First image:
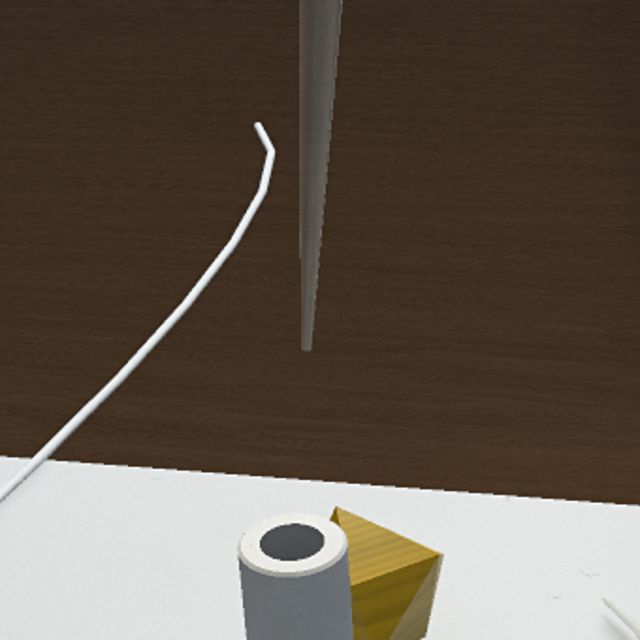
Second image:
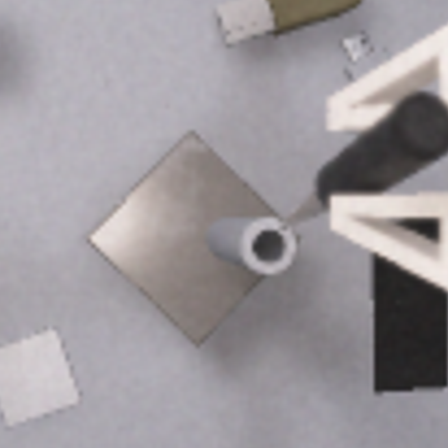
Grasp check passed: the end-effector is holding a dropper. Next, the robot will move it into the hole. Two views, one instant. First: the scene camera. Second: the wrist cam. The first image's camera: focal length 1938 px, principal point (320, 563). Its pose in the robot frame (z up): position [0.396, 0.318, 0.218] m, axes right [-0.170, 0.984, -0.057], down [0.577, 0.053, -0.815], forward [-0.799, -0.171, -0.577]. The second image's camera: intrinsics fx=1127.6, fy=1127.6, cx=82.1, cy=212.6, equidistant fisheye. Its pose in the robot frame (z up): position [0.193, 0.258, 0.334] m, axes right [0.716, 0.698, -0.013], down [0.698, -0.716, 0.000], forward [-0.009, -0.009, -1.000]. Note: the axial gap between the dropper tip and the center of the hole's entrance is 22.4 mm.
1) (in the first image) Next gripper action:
Swing the dropper's rear end 6° left and 4° towards the camera, pivoting on its tip. Move the dropper 0.30 cm left and 0.30 cm towards the camera. Then push it straight in.
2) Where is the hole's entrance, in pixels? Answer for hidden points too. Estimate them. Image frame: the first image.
(292, 542)
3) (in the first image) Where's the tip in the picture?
(306, 349)
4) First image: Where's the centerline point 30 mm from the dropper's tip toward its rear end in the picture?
(318, 67)
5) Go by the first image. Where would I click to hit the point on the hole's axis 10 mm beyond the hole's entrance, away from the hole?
(286, 465)
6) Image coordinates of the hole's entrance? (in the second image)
(269, 246)
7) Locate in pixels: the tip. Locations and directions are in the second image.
(281, 228)
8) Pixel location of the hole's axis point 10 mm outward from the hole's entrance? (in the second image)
(276, 247)
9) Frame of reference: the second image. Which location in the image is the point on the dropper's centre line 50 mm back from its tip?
(334, 191)
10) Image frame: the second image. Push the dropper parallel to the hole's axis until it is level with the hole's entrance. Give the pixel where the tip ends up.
(264, 226)
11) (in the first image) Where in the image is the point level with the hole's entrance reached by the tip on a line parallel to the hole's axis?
(318, 524)
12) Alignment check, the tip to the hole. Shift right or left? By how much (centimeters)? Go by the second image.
Right, 0.10 cm
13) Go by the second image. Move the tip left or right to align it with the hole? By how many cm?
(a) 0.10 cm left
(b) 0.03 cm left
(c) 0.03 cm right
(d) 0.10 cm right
d
